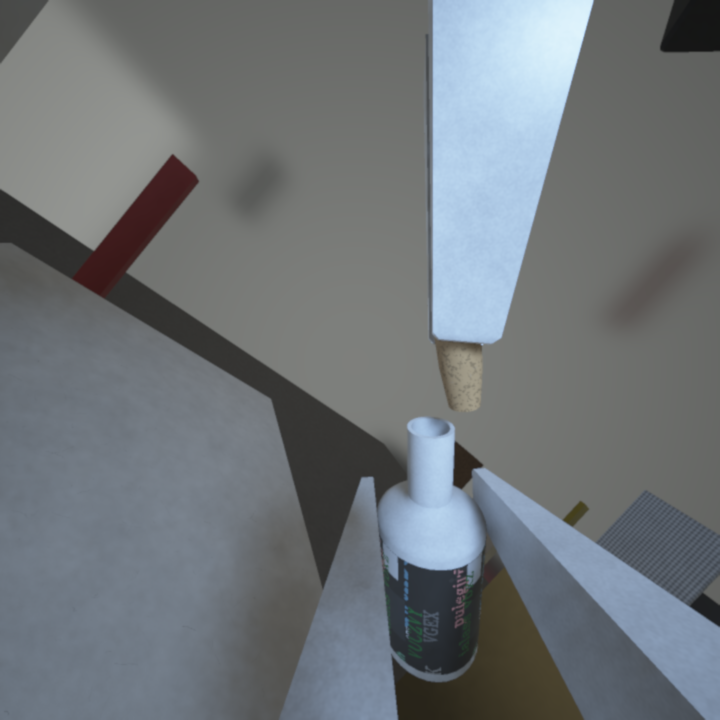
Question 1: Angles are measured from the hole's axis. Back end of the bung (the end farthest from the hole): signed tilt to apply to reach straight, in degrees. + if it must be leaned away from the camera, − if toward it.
3°

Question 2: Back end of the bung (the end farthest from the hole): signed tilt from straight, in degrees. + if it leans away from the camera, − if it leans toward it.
-3°

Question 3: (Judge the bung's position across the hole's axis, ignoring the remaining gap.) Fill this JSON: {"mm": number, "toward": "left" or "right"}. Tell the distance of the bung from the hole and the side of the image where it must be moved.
{"mm": 10.9, "toward": "left"}

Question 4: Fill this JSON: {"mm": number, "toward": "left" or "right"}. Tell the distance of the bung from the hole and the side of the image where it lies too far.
{"mm": 10.9, "toward": "right"}

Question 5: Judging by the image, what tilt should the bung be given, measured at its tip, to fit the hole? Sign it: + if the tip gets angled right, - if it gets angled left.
-7°

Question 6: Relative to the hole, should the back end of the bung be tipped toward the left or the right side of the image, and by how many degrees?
Toward the right side, 7 degrees

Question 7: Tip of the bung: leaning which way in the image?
Right

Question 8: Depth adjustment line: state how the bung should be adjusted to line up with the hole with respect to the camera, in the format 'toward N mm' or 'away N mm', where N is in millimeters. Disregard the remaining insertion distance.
away 3.6 mm
